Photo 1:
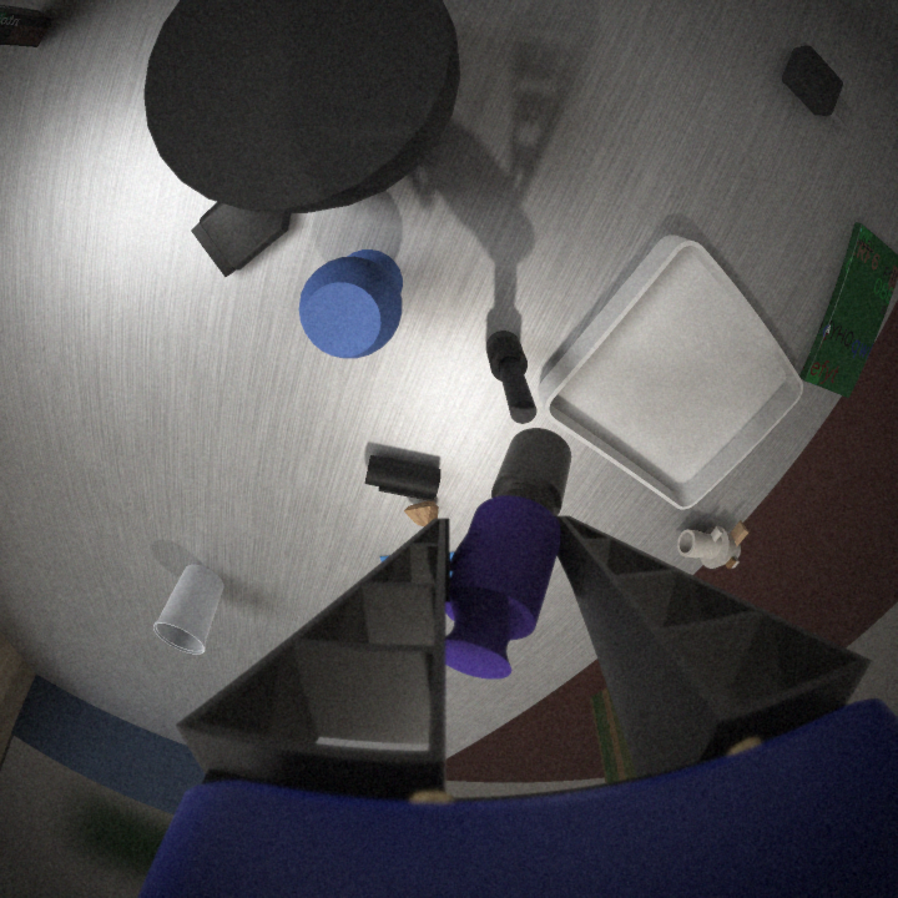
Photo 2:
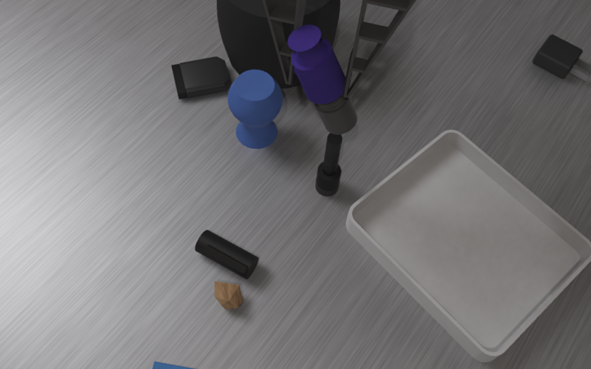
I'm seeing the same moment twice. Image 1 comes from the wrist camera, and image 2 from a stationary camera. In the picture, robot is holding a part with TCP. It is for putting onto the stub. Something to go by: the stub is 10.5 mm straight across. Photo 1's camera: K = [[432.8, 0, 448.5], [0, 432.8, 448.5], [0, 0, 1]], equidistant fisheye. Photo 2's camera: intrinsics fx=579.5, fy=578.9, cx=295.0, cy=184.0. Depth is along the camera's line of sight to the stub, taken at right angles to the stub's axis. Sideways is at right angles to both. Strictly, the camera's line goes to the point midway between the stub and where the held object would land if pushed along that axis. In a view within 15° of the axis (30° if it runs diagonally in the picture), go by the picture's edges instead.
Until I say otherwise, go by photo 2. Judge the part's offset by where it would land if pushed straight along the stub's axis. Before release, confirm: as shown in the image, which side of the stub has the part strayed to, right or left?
Right
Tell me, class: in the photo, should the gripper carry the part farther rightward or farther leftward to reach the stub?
It should carry it farther leftward.
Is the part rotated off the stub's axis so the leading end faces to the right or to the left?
Right
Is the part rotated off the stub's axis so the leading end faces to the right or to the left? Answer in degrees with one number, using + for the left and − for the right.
-20
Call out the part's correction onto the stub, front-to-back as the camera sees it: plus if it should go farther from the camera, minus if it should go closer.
+2 mm
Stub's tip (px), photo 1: [523, 412]
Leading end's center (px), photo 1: [540, 454]
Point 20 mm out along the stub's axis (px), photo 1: [532, 441]
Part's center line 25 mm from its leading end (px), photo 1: [524, 504]
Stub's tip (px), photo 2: [334, 138]
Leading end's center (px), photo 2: [340, 120]
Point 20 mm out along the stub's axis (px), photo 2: [337, 121]
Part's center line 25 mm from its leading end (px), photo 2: [330, 97]
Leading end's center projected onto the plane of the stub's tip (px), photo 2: [337, 141]
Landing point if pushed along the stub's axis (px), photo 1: [528, 417]
